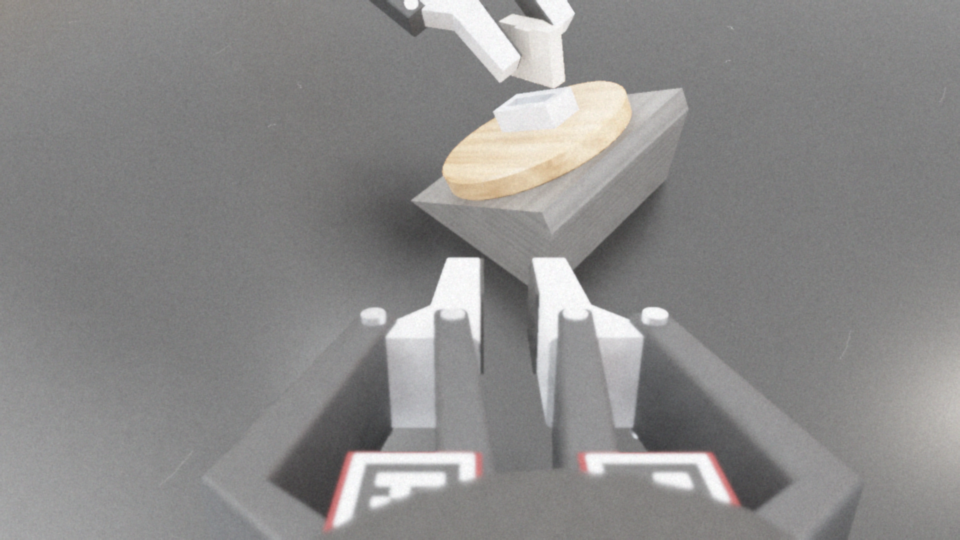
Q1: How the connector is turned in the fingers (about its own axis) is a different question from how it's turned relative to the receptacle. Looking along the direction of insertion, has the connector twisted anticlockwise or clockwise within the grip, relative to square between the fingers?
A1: anticlockwise
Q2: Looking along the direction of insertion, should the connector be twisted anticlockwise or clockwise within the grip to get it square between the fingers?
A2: clockwise
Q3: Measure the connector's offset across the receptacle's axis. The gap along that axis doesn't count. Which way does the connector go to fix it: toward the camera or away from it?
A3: Away from the camera, 3.6 mm.
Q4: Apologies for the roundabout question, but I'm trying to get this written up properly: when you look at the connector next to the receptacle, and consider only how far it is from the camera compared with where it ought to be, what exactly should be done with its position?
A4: Move it farther from the camera
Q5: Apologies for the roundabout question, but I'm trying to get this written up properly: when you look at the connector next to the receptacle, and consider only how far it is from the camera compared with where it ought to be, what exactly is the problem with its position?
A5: It's too close to the camera
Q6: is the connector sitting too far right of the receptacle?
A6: yes
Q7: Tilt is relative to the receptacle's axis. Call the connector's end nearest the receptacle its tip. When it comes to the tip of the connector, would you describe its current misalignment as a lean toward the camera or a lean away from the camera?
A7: Away
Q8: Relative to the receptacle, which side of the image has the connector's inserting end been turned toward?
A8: Left
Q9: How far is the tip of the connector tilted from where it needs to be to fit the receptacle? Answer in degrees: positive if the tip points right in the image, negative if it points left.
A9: -14°
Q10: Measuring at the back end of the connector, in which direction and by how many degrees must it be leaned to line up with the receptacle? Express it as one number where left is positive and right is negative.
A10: +14°
